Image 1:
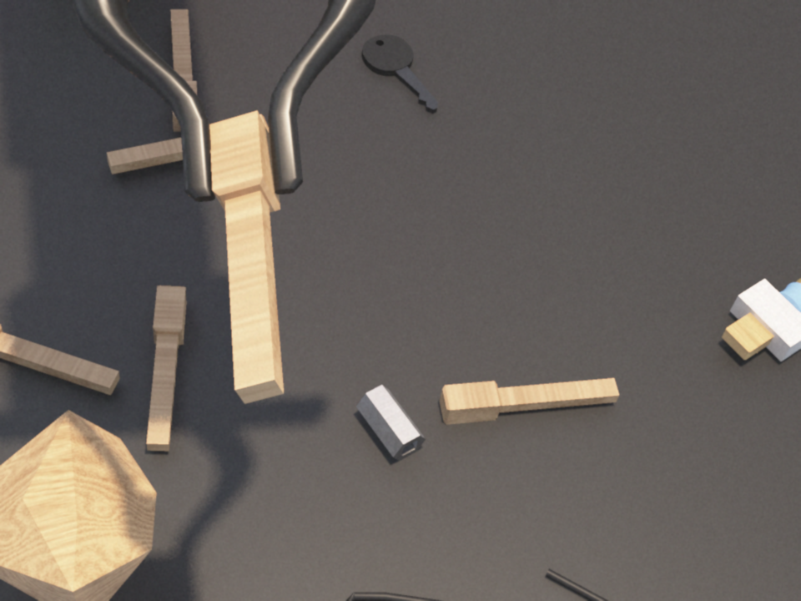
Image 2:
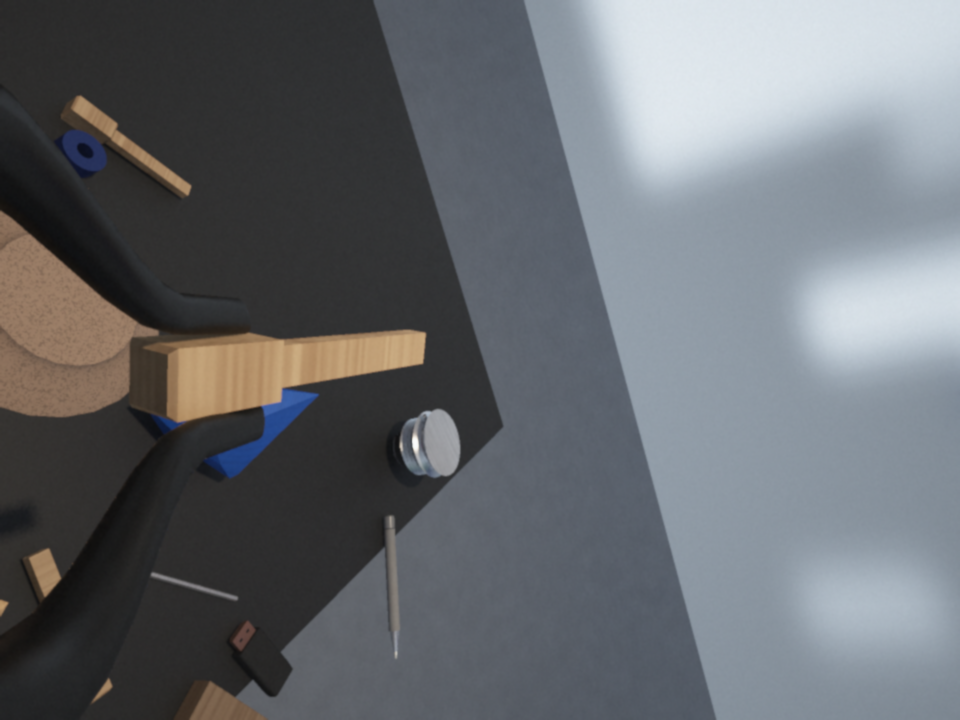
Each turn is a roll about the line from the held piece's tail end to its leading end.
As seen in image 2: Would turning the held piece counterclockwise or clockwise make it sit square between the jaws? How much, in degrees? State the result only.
Counterclockwise, 15 deg
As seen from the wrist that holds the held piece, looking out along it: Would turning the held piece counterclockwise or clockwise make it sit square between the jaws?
Counterclockwise
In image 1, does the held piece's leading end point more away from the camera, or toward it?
Toward
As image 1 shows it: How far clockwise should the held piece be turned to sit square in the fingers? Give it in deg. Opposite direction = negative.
15
